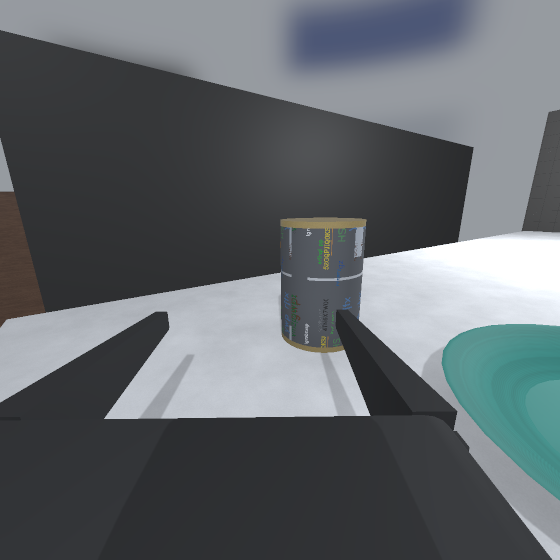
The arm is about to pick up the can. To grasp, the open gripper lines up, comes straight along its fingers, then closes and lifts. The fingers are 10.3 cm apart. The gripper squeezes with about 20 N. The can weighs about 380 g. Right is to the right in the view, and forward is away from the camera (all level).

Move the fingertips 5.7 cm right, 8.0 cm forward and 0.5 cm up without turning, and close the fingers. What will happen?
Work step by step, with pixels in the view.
Open fingertips: (267, 277) and (381, 276)
Their height above the table: 6.0 cm
Way in: clear.
The fingers overlap it by 2.8 cm from their tips.
Width at the pads: 7.1 cm
Once gripped, the pads press on it about 15° from head-on.
Weight: about 380 g
Center of mass: (320, 279)
The pads can hold that.
Answer: It's held firmly, and lifts cleanly.
